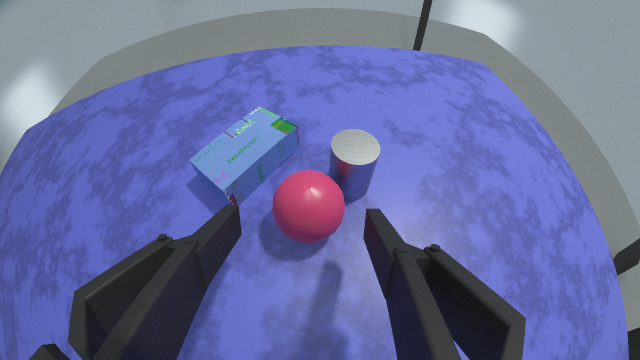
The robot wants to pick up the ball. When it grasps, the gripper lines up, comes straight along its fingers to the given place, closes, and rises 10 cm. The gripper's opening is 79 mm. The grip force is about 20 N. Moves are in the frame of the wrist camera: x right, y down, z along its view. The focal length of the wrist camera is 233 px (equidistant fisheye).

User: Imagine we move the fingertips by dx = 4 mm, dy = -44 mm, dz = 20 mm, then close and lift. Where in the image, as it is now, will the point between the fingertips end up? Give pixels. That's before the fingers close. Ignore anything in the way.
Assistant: [308, 154]

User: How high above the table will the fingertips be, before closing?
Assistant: 60 mm

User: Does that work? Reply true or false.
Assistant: false
